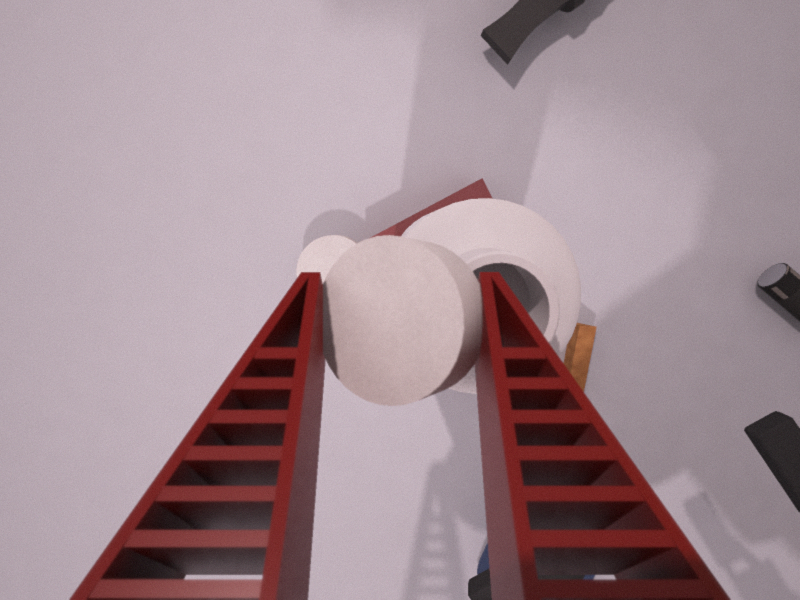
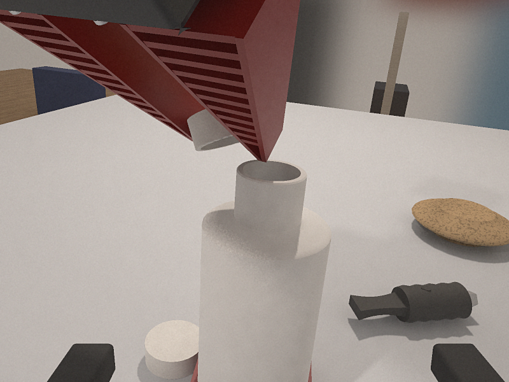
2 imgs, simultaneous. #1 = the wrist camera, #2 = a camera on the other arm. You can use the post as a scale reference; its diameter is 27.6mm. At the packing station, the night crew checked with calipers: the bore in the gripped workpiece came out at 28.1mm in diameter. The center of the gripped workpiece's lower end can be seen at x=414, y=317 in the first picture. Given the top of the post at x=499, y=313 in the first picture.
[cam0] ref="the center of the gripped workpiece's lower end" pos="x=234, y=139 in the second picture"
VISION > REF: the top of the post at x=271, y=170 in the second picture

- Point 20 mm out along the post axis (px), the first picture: x=519, y=330
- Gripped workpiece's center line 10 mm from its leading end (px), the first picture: x=390, y=320
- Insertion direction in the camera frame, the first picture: [0.00, -0.14, 0.99]
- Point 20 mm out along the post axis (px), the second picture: x=276, y=119
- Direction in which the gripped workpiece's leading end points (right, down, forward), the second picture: [0.28, 0.96, 0.01]
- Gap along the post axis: 8.0 mm
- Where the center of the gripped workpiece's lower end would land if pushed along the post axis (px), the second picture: x=233, y=158
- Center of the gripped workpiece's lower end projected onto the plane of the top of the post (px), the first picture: x=413, y=311
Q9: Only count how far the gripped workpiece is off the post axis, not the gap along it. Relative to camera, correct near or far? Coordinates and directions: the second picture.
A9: Near
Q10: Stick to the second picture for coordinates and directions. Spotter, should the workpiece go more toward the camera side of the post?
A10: Yes
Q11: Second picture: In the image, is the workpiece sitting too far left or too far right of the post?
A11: Left
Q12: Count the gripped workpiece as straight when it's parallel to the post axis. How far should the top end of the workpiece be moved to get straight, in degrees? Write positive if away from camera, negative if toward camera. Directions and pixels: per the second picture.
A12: -22°
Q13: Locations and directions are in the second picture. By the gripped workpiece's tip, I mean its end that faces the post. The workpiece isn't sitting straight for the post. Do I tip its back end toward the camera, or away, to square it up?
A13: Toward
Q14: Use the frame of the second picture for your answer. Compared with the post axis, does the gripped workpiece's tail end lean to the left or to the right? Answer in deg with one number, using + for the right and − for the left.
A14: -20
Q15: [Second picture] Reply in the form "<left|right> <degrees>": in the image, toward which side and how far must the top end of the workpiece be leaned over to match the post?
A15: right 20
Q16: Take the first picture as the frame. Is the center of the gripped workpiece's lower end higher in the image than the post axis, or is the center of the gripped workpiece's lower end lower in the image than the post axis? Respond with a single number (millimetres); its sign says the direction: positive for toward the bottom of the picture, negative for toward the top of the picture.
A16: -0.3
